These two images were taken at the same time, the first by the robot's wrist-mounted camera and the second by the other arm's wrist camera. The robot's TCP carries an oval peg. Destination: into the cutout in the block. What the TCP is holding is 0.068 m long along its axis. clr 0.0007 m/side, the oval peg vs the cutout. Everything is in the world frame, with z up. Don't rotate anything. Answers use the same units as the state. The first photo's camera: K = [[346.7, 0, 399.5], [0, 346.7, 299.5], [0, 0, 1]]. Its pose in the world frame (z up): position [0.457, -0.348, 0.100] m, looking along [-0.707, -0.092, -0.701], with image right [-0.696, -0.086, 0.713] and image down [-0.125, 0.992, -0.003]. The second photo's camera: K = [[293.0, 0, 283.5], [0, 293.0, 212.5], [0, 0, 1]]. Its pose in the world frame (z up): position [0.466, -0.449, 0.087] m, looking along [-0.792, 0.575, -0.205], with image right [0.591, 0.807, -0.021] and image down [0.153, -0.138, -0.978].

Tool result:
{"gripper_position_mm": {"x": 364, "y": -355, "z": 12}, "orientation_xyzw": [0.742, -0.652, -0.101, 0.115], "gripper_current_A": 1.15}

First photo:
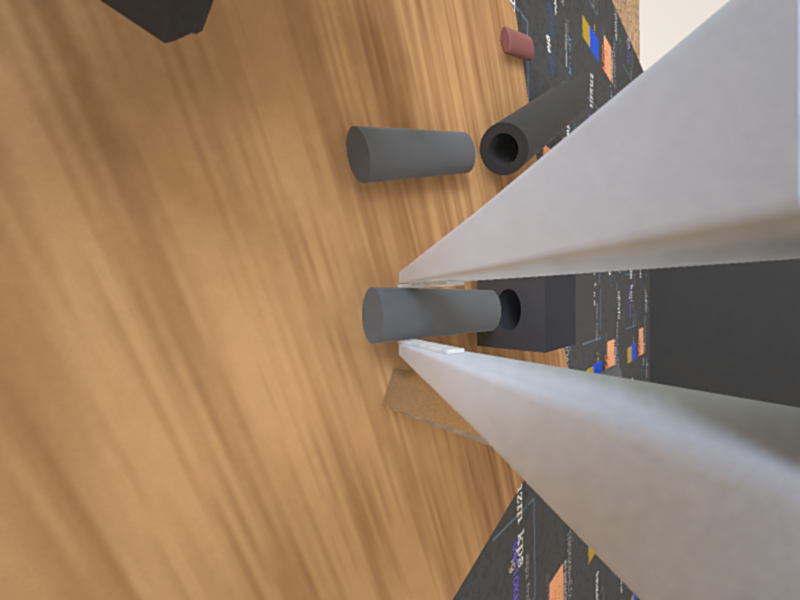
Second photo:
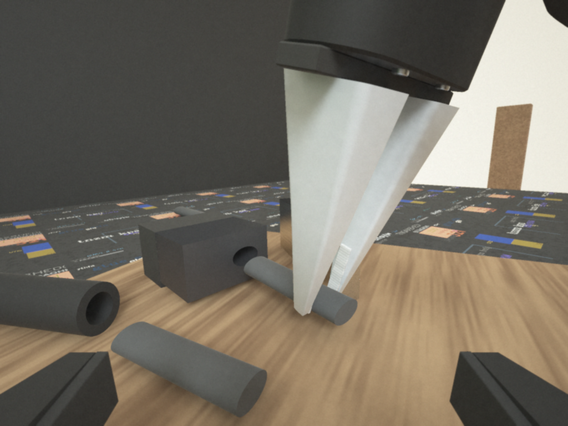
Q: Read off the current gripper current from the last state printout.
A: 1.15 A
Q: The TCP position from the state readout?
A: {"x": 364, "y": -355, "z": 12}
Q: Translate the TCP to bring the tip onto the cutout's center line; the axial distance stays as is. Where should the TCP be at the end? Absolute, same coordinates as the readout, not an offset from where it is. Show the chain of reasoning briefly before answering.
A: Now at {"x": 364, "y": -355, "z": 12}
Move by {"x": 0, "y": 0, "z": 4}
x: 364 + 0 = 364
y: -355 + 0 = -355
z: 12 + 4 = 16
So: {"x": 364, "y": -355, "z": 16}
